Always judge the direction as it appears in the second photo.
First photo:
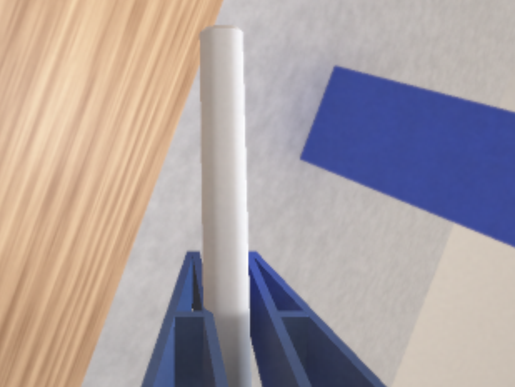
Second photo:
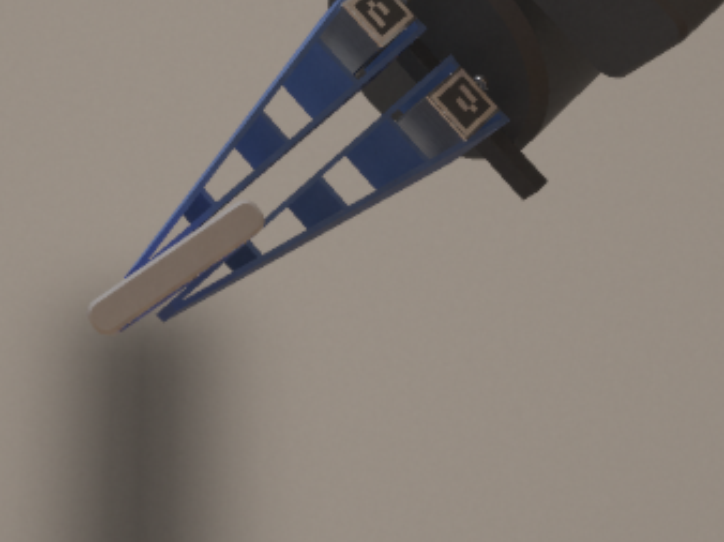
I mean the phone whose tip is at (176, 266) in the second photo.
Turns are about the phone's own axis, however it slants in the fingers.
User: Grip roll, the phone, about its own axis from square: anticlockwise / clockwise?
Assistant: Clockwise
